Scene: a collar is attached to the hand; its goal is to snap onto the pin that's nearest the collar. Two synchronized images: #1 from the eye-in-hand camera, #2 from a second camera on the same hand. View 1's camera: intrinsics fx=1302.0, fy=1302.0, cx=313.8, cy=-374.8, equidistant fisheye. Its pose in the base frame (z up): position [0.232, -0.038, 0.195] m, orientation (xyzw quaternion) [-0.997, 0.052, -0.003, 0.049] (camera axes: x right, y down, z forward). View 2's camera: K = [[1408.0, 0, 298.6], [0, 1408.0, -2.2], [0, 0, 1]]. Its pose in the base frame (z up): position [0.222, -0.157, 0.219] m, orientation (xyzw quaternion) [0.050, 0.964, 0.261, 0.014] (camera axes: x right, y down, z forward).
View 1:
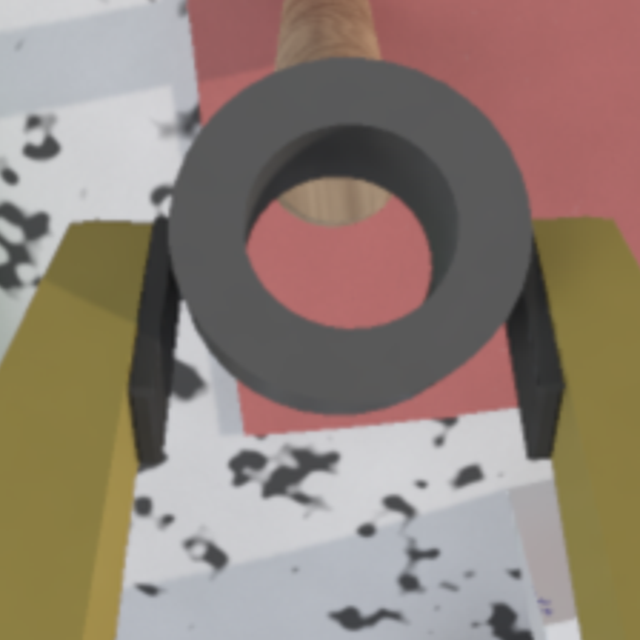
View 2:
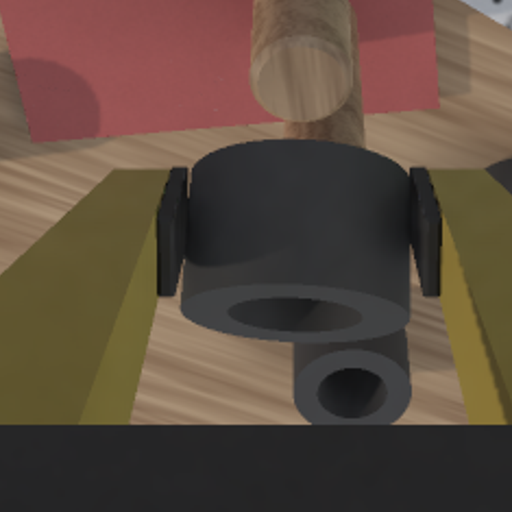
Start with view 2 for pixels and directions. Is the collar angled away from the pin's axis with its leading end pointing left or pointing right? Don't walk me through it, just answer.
Right
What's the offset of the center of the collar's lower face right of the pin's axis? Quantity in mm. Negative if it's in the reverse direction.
-0.1
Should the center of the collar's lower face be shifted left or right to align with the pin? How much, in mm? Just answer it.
0.1 mm right
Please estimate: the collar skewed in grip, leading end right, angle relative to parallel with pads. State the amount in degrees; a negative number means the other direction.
2
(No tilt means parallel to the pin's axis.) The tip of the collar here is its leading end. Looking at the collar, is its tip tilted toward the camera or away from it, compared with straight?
toward
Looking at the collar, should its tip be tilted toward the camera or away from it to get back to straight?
away
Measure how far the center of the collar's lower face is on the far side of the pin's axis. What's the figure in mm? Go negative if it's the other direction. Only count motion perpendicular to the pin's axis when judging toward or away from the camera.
-1.3
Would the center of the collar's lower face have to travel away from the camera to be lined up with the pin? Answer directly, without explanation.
Yes
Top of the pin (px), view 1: [333, 166]
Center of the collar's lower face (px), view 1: [338, 264]
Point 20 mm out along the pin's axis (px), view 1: [337, 257]
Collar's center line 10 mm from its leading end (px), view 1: [347, 236]
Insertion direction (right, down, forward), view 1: [0.00, 0.10, 1.00]
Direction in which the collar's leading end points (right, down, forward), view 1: [-0.04, 0.62, 0.78]
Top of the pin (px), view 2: [301, 84]
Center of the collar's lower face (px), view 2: [300, 177]
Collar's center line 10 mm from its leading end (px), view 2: [296, 278]
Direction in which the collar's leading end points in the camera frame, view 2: [0.04, -0.89, 0.45]
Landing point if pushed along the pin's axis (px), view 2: [300, 74]
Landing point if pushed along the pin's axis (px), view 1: [334, 181]
